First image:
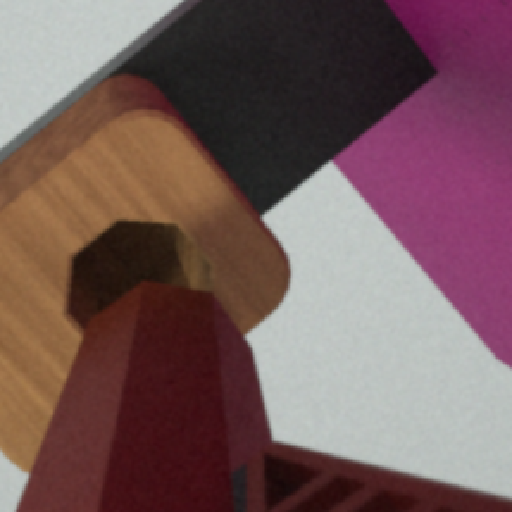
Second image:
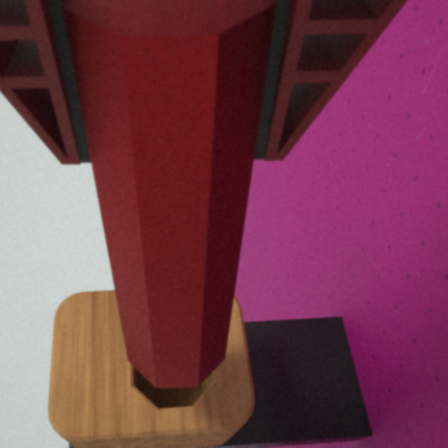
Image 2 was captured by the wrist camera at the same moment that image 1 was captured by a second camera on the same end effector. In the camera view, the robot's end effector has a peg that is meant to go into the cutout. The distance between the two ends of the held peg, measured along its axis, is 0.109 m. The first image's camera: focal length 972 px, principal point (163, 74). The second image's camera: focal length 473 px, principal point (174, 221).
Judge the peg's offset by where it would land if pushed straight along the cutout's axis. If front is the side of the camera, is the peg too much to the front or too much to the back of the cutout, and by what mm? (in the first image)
Too much to the back, 2 mm.

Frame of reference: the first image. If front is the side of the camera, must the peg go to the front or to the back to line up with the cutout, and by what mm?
To the front, 2 mm.

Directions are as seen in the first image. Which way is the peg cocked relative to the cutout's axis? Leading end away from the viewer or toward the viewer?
away

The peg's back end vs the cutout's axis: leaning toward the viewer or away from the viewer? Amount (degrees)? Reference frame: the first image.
10 degrees toward

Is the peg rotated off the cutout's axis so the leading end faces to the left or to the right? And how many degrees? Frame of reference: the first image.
6 degrees right

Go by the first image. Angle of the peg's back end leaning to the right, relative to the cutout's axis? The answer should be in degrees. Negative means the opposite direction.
-6

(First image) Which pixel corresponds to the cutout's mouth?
(140, 290)

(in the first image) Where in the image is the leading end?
(165, 367)

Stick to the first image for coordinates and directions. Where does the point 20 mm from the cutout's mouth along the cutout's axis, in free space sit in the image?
(150, 327)

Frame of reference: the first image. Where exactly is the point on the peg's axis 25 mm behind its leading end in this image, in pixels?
(161, 417)

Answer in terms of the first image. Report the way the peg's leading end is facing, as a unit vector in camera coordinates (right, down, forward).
[0.03, -0.01, 1.00]

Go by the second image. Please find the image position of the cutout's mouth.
(172, 365)

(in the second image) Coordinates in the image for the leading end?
(176, 341)

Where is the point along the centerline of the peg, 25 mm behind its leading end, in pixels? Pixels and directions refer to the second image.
(175, 298)

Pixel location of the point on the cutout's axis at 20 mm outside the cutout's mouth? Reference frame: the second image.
(174, 350)

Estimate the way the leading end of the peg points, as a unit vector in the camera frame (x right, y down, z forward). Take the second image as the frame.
[0.01, 0.68, 0.74]

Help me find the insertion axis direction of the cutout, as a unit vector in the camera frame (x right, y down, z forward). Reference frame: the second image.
[-0.03, 0.52, 0.85]

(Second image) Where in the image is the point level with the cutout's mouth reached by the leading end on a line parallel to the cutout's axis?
(173, 369)

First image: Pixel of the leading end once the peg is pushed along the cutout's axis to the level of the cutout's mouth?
(145, 295)

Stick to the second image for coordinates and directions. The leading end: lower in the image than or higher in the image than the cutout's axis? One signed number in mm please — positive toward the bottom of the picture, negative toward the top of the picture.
2
